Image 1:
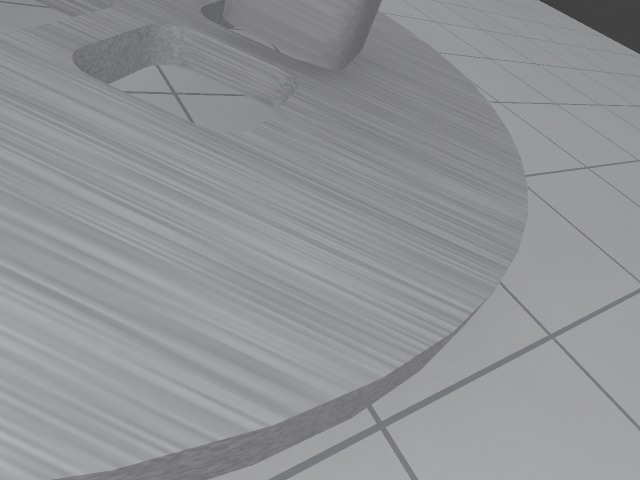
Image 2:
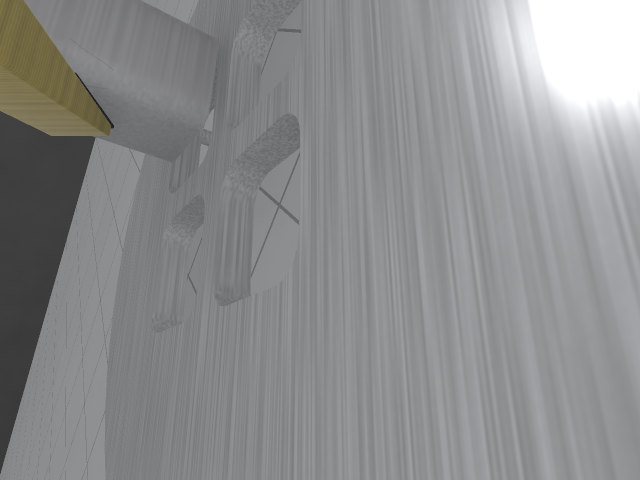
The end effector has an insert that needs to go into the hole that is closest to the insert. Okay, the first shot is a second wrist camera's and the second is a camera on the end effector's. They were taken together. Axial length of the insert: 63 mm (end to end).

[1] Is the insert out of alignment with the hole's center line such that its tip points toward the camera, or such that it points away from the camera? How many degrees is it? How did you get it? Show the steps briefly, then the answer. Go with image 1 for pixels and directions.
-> If it were straight, the insert would be seen about 73° from end-on
It's seen about 73° from end-on
Its back end leans 73 - 73 = 0°
Answer: 0°
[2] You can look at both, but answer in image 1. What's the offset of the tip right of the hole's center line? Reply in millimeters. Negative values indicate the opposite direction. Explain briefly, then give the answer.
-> Tip at (298, 31), hole at (279, 25)
Gap along the axis ≈ 1.6 mm
Pushed straight in, it lands at (296, 39)
Its miss has a component of 19.1 px right
Scale that way ≈ 4.91 px/mm
Offset = 19.1 / 4.91 = 3.9 mm
Answer: 3.9
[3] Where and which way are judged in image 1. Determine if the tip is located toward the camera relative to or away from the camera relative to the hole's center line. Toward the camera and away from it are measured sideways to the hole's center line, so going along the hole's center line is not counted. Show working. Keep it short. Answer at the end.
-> Image 1: tip at (298, 31), hole at (279, 25)
Image 2: tip at (193, 102), hole at (191, 130)
Let g be the gap along the axis, d the offset away from image 1's camera, and s the offset to the right in image 1
s ≈ 3.9 mm
In image 1 it looks 0.0 mm out along the axis: 0.96 g + 0.29 d - 0.01 s = 0.0
In image 2 it looks -6.5 mm across the axis (down is positive): 0.77 d - 0.64 s = -6.5
Solving: g = 1.6 mm, d = -5.2 mm
Answer: toward
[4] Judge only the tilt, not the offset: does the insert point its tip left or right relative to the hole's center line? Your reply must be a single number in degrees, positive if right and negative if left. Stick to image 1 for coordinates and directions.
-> -2
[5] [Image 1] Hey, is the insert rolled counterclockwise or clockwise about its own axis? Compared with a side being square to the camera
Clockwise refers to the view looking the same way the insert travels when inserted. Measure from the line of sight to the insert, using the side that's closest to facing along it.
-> clockwise
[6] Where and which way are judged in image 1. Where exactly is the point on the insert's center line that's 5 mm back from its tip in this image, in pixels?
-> (305, 6)
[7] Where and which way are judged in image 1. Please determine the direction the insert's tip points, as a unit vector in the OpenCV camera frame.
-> [-0.33, 0.70, 0.64]
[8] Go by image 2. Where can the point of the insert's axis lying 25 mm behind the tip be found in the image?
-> (78, 55)
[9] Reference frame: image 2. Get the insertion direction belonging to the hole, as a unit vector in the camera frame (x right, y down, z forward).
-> [0.81, 0.20, 0.56]
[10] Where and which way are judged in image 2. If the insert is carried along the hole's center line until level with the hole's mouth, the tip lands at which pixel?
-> (199, 105)
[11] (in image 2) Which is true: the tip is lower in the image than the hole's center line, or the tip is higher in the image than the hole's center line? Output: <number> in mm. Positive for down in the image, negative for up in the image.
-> -6.5
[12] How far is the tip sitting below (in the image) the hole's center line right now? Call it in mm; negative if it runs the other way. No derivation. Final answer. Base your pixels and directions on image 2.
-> -6.5
